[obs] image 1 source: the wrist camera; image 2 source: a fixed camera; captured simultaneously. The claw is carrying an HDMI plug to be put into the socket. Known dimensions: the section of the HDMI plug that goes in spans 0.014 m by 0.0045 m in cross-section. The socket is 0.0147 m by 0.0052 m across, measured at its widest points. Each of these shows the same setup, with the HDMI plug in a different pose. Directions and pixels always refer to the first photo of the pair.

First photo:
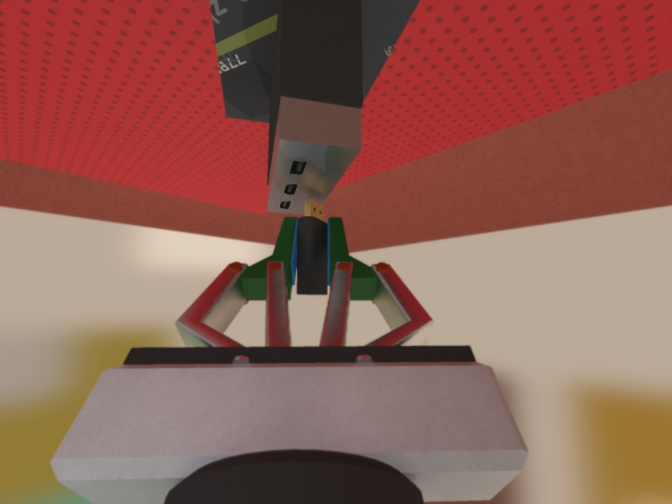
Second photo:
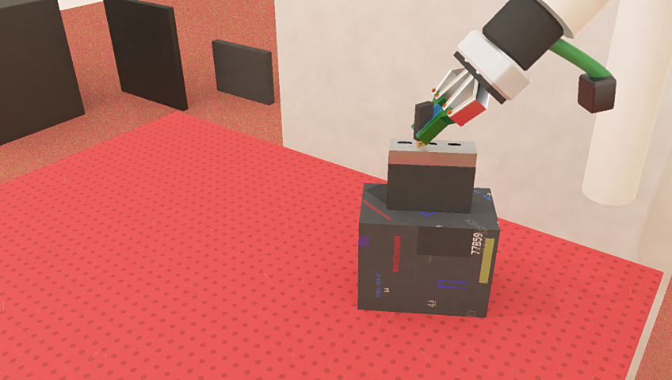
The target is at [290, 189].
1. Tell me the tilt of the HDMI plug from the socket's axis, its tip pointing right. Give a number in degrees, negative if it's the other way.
0

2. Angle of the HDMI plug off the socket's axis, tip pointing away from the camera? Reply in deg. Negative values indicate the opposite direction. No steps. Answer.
0

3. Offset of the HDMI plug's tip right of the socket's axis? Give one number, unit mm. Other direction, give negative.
10.9

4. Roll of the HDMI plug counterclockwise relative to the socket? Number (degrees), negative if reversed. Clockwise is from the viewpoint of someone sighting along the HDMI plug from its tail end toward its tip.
39

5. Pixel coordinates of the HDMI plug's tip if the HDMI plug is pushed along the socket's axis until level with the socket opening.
[313, 197]

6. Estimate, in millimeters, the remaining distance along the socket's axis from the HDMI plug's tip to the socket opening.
2.8 mm

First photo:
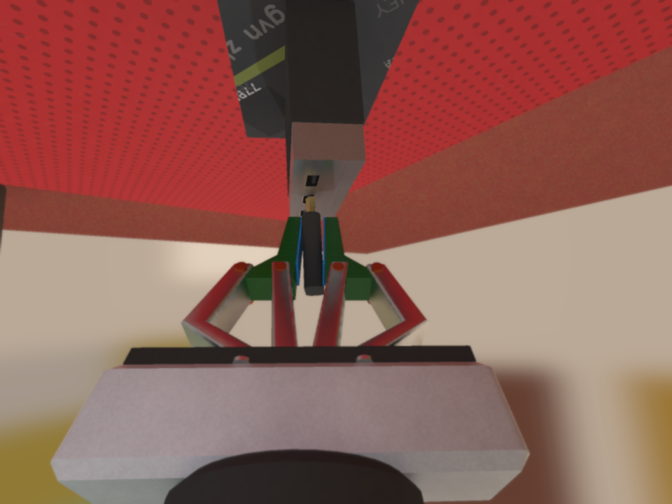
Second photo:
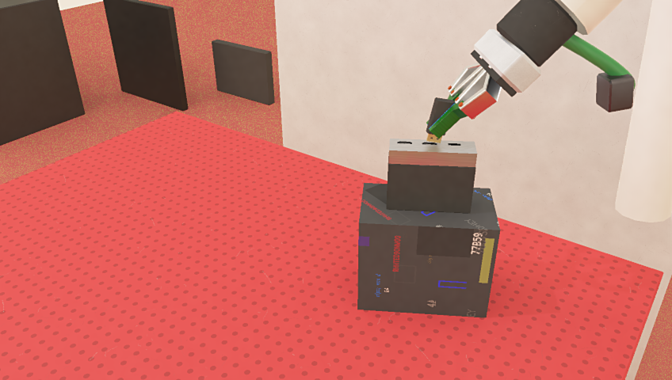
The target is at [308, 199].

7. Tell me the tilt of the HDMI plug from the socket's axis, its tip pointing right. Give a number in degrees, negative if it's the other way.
0

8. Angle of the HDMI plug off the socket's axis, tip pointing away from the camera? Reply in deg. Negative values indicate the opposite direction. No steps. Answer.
10

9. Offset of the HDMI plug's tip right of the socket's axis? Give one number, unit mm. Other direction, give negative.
1.3

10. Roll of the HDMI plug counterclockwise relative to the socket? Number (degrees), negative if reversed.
7

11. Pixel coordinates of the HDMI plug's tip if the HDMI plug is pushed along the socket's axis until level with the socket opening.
[310, 197]

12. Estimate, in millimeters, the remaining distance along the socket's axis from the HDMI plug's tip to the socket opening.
3.0 mm

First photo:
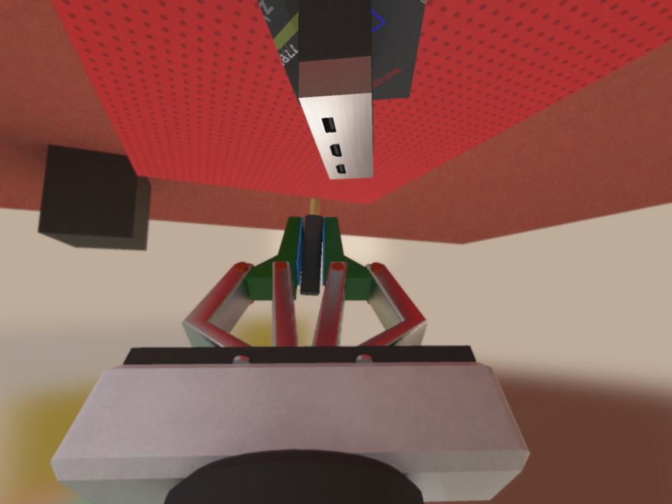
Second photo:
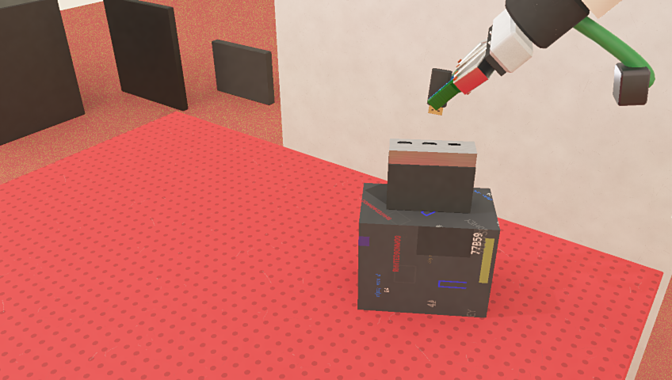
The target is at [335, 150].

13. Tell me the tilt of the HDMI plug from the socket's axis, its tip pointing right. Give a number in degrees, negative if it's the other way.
3

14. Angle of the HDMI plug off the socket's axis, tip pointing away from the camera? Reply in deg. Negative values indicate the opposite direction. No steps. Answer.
4

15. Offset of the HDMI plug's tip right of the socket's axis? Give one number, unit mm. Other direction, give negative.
-10.3

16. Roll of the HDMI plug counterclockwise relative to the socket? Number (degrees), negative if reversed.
-13

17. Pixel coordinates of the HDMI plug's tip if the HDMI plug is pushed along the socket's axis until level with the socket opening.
[315, 148]

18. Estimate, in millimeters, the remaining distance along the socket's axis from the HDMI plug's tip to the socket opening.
28.3 mm

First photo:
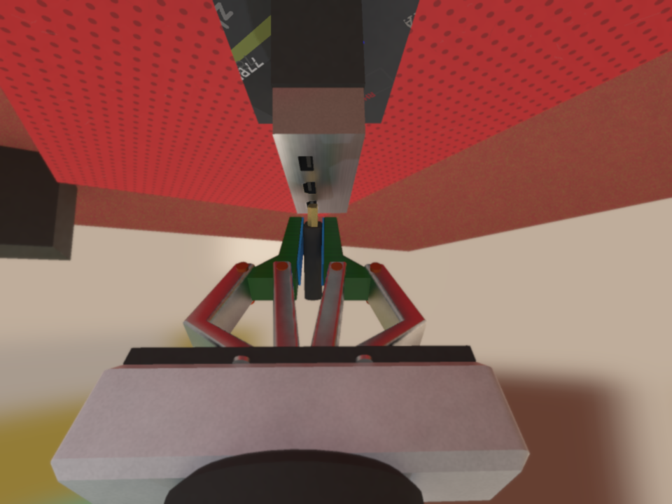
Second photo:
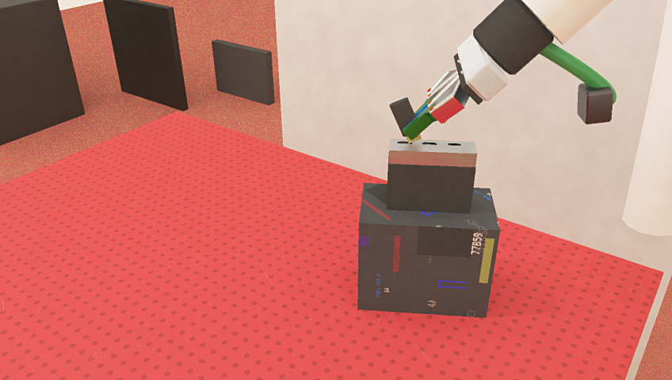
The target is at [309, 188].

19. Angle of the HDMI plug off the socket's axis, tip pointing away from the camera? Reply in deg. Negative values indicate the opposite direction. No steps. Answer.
-25

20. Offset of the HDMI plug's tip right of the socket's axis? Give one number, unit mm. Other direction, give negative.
1.3

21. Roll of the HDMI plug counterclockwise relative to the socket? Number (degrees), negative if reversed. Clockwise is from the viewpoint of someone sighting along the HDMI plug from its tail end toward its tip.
0

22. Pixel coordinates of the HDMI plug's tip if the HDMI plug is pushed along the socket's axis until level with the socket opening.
[312, 198]

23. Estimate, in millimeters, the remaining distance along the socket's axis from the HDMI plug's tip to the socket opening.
3.3 mm
